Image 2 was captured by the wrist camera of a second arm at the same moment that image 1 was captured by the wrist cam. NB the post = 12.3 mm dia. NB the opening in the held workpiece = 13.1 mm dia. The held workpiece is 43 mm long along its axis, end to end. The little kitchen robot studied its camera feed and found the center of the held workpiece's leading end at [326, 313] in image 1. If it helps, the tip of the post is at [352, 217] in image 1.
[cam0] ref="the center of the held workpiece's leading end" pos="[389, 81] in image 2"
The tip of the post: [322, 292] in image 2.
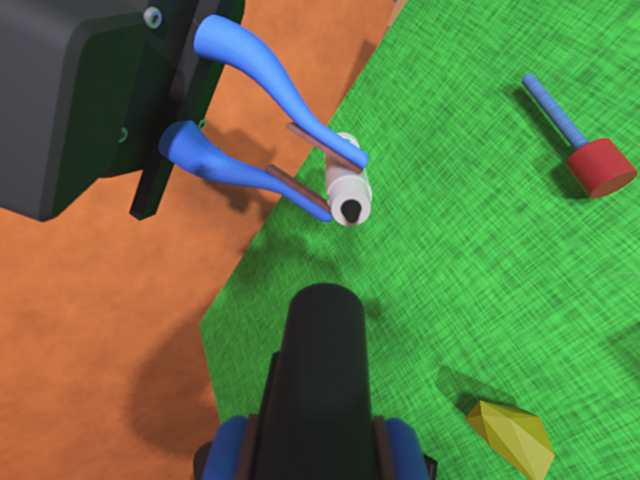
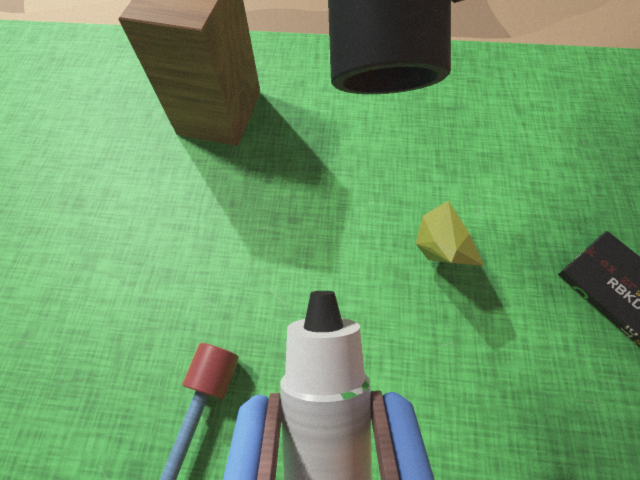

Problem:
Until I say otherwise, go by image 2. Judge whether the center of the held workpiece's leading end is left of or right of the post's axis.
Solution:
Right
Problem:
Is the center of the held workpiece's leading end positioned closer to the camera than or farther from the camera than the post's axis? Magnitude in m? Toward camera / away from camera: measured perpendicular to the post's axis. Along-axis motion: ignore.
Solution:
Closer, 0.0020 m
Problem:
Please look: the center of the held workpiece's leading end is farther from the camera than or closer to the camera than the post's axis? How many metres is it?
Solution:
Closer, 0.0020 m
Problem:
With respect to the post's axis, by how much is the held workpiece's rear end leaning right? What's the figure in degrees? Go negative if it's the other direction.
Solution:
-0.3
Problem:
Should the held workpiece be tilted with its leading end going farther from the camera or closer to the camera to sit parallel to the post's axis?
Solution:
Closer
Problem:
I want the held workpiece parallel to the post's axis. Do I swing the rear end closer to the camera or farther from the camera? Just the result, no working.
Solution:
Farther
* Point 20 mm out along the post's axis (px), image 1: [358, 257]
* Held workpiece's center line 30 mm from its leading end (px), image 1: [317, 444]
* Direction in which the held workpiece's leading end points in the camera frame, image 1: [0.07, -0.46, 0.89]
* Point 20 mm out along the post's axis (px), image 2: [318, 160]
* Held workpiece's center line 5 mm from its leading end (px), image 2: [388, 43]
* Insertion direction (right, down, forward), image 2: [0.03, 1.00, 0.05]
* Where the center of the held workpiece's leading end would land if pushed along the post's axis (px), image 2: [393, 294]
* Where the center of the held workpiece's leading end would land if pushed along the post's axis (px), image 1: [324, 241]
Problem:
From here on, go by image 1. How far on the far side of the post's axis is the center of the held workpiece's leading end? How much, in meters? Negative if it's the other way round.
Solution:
0.0068
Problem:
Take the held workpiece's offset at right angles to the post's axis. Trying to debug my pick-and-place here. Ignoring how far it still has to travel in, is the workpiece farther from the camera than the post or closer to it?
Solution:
Farther
